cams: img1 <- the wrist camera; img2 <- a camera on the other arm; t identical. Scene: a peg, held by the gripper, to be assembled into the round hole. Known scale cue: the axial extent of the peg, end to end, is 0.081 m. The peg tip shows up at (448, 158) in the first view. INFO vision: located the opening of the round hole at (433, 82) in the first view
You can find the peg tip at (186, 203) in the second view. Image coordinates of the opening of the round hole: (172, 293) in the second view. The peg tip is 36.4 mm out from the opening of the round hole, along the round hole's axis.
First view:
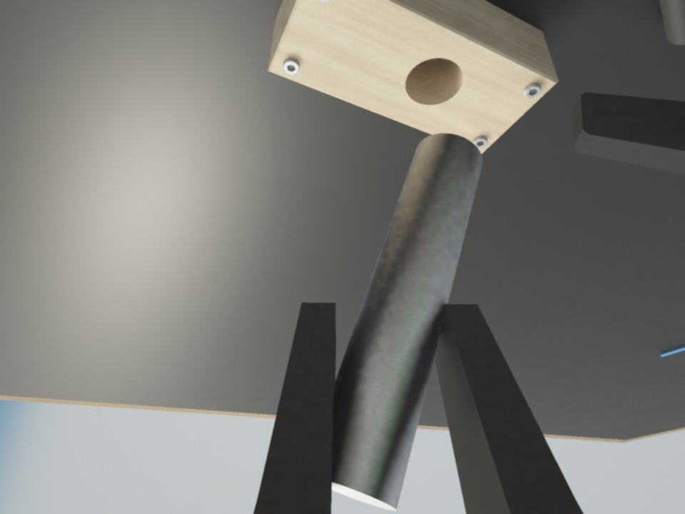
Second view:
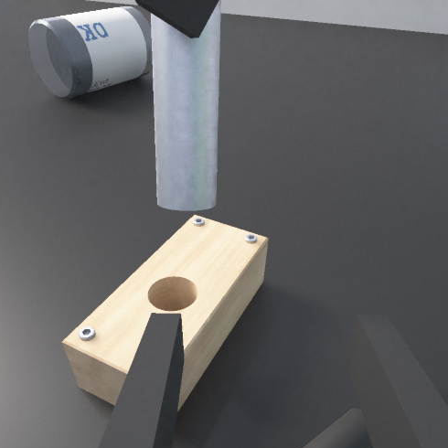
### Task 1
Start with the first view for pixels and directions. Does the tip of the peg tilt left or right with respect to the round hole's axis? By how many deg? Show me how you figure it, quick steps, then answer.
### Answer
Tip at (448, 158)
50 mm back along its center line: (396, 333)
If it were straight, that would be at (473, 345)
The difference has a component of 74.8 px left
At about 4.99 px/mm, that's 74.8 / 4.99 = 15.0 mm
Its back end leans asin(15.0 / 50) = 17° that way, so its tip points right
So: right, 17°

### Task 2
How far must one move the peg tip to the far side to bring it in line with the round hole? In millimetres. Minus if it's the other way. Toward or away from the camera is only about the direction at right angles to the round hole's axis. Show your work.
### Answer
The first view: tip at (448, 158), round hole at (433, 82)
The second view: tip at (186, 203), round hole at (172, 293)
Let g be the gap along the axis, d the offset away from the first view's camera, and s the offset to the right in the first view
s ≈ 1.2 mm
In the first view it looks 18.8 mm out along the axis: 0.64 g + 0.77 d = 18.8
In the second view it looks 6.1 mm across the axis (right is positive): -1.0 d + 0.1 s = 6.1
Solving: g = 36.6 mm, d = -6.0 mm
So: 6.0

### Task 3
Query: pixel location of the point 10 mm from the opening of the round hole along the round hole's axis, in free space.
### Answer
(436, 105)

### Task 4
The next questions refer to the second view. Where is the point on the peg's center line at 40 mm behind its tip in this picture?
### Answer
(186, 46)

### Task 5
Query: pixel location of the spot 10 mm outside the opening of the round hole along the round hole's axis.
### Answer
(171, 271)

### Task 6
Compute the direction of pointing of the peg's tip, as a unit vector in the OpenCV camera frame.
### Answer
[-0.04, 0.92, 0.40]

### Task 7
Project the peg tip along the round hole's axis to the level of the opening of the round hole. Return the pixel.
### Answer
(190, 292)

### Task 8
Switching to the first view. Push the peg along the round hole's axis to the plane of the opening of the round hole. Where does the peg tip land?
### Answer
(435, 65)

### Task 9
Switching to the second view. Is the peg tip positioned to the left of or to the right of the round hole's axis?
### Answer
right

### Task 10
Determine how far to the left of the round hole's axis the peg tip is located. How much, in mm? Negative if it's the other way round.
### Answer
-6.1
